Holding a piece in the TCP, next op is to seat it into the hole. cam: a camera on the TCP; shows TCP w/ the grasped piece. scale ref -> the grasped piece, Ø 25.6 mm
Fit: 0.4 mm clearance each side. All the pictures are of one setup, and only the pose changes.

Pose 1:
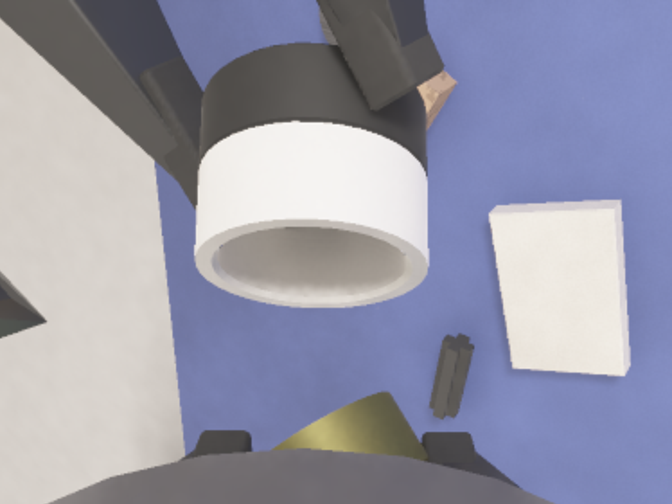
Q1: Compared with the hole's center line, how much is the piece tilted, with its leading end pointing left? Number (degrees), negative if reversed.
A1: 30.9
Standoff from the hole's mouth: 22 mm

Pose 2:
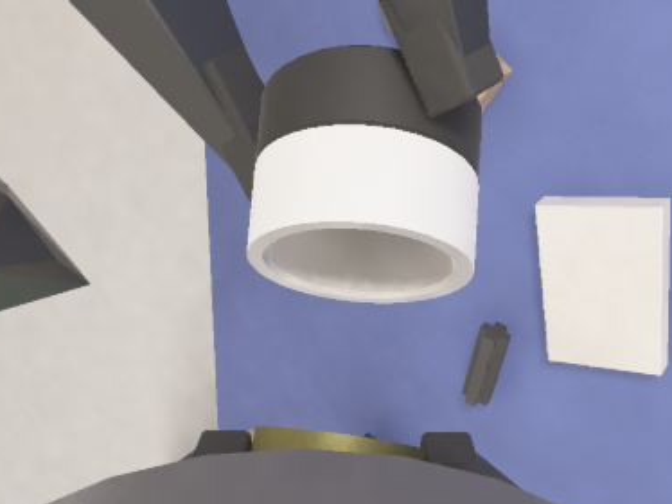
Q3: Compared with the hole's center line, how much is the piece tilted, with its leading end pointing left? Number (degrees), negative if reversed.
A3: -3.6
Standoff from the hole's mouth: 24 mm

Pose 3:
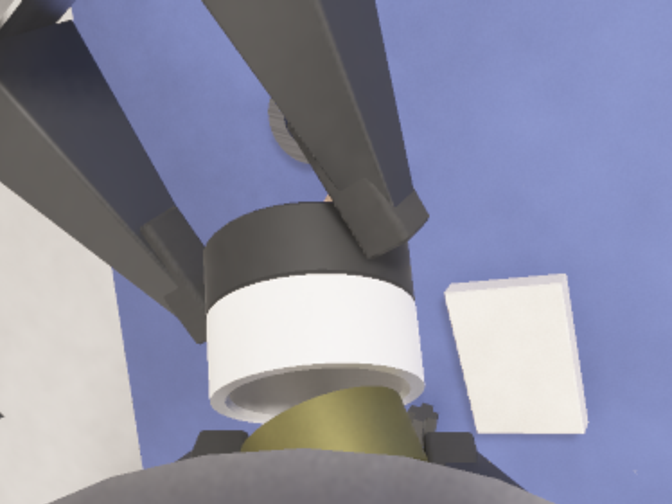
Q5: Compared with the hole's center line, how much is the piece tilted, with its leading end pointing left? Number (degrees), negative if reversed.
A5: 15.5
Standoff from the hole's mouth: 5 mm

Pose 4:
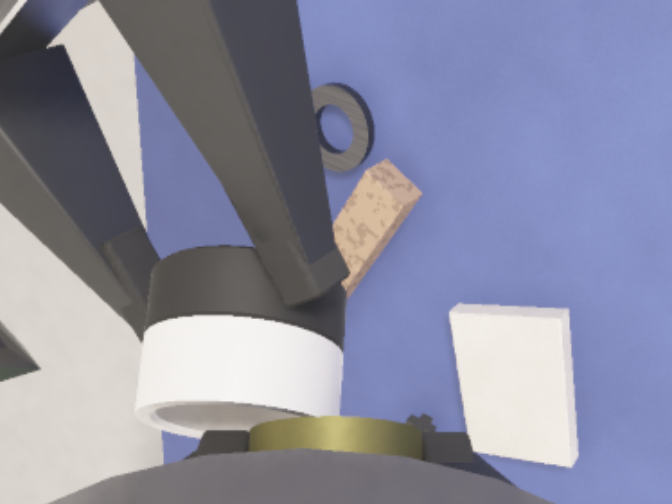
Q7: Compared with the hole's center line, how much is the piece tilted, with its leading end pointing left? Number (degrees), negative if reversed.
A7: 2.8
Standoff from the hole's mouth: 3 mm

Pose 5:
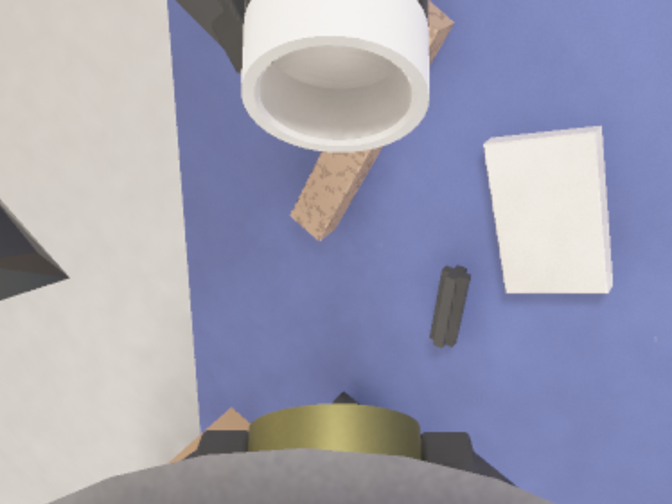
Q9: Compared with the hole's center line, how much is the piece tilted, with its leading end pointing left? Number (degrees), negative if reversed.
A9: 1.3
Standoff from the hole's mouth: 60 mm
